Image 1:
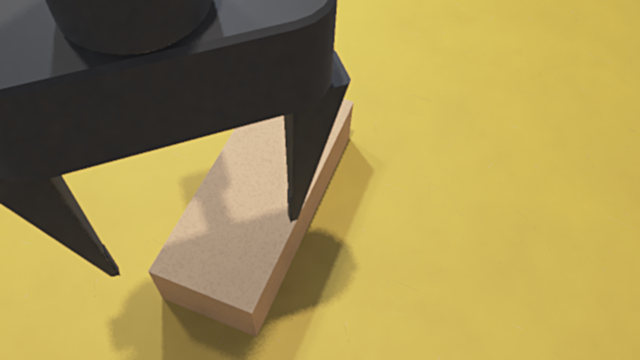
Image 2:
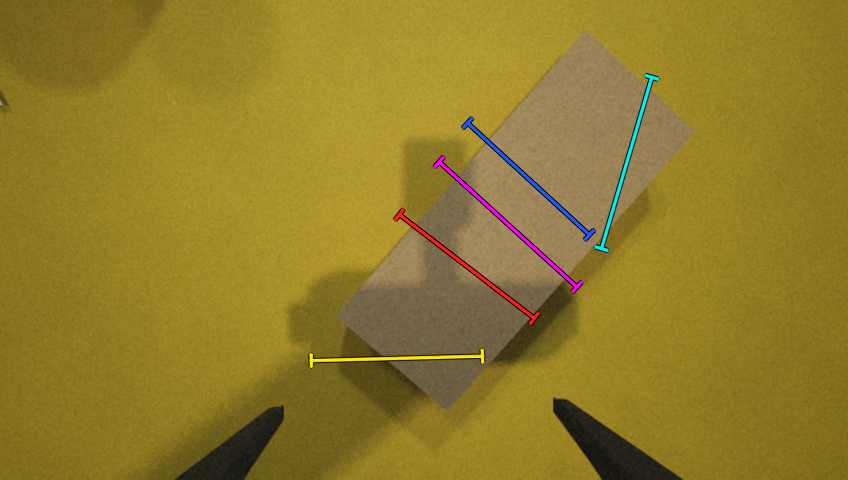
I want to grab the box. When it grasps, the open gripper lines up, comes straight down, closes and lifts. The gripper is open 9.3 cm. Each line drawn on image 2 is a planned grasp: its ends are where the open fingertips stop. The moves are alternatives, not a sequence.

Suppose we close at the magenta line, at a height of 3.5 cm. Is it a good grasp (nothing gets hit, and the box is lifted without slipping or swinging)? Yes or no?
Yes

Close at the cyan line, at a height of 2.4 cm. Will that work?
No

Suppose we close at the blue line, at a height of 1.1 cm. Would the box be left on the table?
No.

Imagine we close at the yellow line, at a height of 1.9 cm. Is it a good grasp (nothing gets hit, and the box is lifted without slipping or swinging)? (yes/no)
no
